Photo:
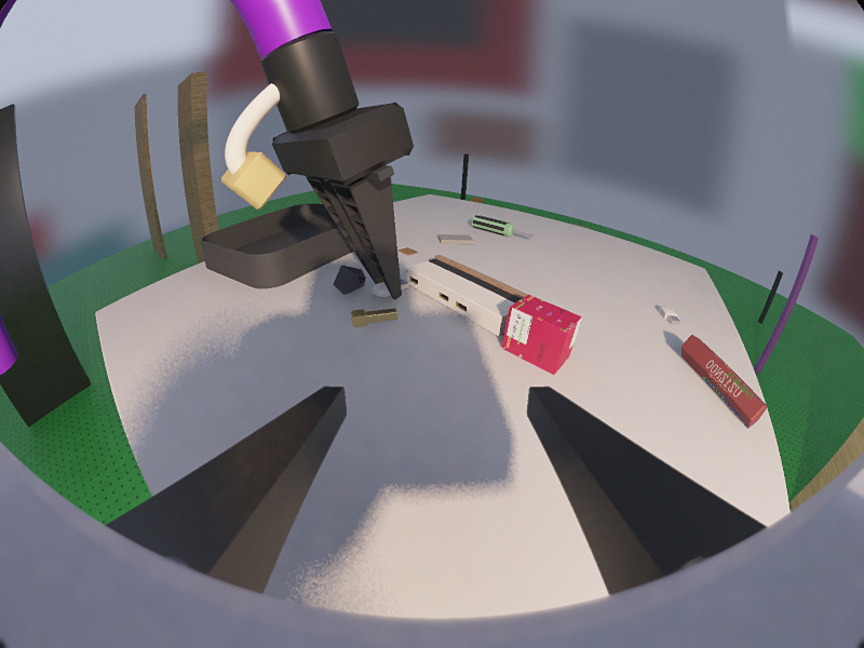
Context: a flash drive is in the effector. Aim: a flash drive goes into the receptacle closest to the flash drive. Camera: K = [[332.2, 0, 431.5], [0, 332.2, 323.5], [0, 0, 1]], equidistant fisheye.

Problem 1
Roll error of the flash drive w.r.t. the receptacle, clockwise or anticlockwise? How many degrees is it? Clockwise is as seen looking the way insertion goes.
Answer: Can't tell exactly from this view: probably between 19° clockwise and 17° anticlockwise. A closer look or another angle would help.

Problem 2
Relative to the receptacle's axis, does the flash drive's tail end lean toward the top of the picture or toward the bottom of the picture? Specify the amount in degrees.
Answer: 0°

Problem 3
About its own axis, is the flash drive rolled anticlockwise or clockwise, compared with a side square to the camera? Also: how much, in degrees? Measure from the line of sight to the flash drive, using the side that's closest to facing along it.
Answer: Can't tell exactly from this view: somewhere between 56° clockwise and 20° clockwise. I'd look again from closer, or from another side.

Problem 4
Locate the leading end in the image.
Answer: x=404, y=282

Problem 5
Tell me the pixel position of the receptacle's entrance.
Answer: x=413, y=280

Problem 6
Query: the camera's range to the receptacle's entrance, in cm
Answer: 31.6 cm

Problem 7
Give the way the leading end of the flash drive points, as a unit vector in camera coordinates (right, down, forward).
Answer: [0.75, -0.32, 0.58]

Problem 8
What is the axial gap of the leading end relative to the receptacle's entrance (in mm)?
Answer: 10.3 mm

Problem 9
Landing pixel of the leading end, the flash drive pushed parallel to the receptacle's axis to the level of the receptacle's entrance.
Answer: x=413, y=280
